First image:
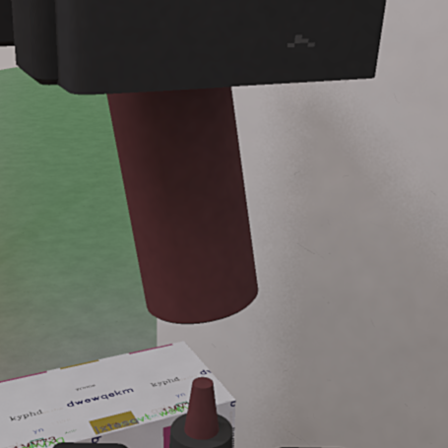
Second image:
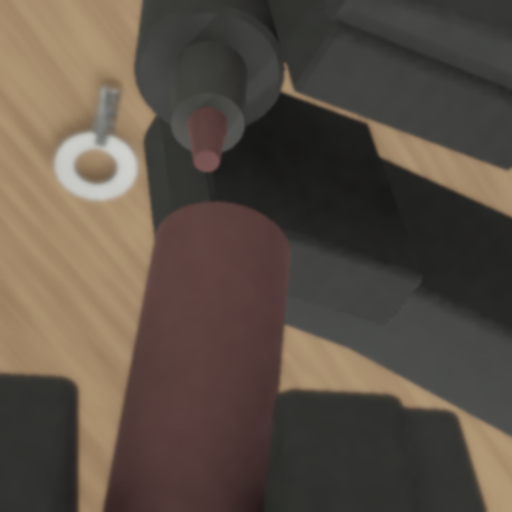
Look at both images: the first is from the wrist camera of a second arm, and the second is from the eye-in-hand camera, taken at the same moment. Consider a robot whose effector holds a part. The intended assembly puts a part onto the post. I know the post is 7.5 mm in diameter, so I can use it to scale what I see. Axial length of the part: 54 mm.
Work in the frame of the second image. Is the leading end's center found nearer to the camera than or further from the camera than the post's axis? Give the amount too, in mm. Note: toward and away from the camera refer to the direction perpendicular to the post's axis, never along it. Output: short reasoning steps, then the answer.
The second image: leading end at [222, 247], post at [206, 161]
The first image: leading end at [202, 298], post at [202, 382]
Let g be the gap along the axis, d the offset away from the second image's camera, and s the offset to the right in the second image
s ≈ 1.5 mm
In the second image it looks 7.0 mm out along the axis: 0.58 g + 0.81 d - 0.01 s = 7.0
In the first image it looks 8.1 mm out along the axis: 0.84 g - 0.24 d - 0.48 s = 8.1
Solving: g = 10.8 mm, d = 0.9 mm
=> Further, 0.9 mm
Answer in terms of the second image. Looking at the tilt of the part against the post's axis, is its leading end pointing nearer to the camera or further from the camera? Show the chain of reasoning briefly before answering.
If it were straight, the part would be seen about 39° from end-on
It's seen about 48° from end-on
Its back end leans 48 - 39 = 9° further from the camera, so its leading end points nearer to the camera
=> Nearer
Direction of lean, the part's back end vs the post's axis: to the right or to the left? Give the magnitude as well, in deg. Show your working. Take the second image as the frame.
Leading end at [222, 247]
20 mm back along its center line: [193, 461]
If it were straight, that would be at [219, 436]
The difference has a component of 25.8 px to the left
At about 14.61 px/mm, that's 25.8 / 14.61 = 1.8 mm
Its back end leans asin(1.8 / 20) = 5° that way, so its leading end points to the right
=> Left, 5°
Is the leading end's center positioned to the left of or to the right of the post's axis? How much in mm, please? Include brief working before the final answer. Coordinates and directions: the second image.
Leading end at [222, 247], post at [206, 161]
Gap along the axis ≈ 10.7 mm
Pushed straight on, it lands at [222, 170]
Its miss has a component of 16.6 px to the right
Scale that way ≈ 11.33 px/mm
Offset = 16.6 / 11.33 = 1.5 mm
=> Right, 1.5 mm
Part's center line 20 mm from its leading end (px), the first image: [170, 98]
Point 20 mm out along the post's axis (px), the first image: [207, 203]
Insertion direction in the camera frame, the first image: [-0.03, 0.94, 0.35]
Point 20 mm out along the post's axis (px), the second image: [201, 317]
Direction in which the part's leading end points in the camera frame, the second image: [0.12, -0.63, 0.77]
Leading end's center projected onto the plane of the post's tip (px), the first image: [200, 391]
